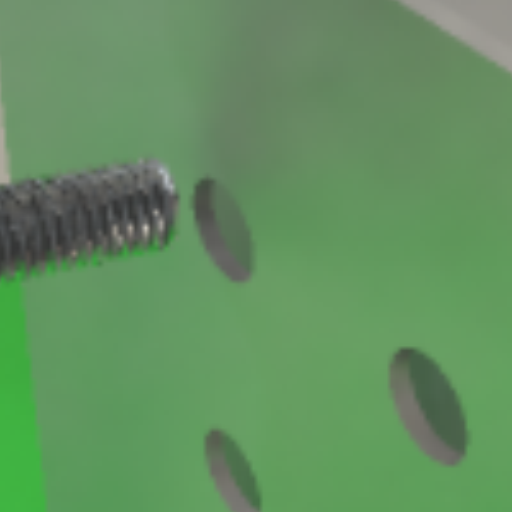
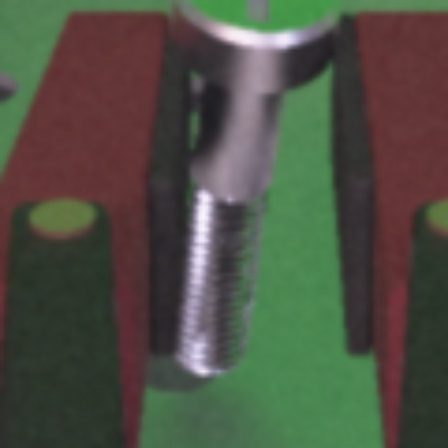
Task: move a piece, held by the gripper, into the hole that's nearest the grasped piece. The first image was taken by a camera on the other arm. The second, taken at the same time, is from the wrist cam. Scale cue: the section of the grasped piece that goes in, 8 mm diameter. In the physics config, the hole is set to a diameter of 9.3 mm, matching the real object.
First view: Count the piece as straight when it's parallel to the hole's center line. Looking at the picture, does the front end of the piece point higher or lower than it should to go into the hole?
lower

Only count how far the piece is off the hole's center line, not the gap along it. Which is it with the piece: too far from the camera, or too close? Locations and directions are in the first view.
Too far from the camera, 0.9 mm.
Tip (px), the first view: (159, 202)
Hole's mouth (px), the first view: (222, 230)
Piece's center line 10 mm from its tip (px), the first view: (47, 224)
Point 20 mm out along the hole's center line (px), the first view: (5, 318)
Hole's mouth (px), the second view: (173, 363)
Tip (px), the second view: (206, 347)
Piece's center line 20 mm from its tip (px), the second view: (229, 190)
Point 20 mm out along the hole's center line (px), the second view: (179, 191)
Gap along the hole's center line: 4.0 mm
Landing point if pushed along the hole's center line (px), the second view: (205, 380)
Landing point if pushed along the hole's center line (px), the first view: (200, 186)
